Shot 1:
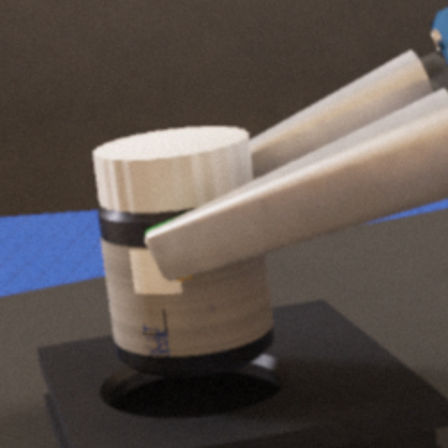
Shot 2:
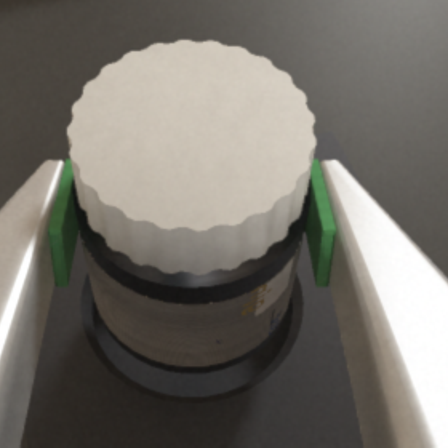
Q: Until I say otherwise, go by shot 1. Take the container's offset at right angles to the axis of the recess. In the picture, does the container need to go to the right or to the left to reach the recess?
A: It needs to go to the left.
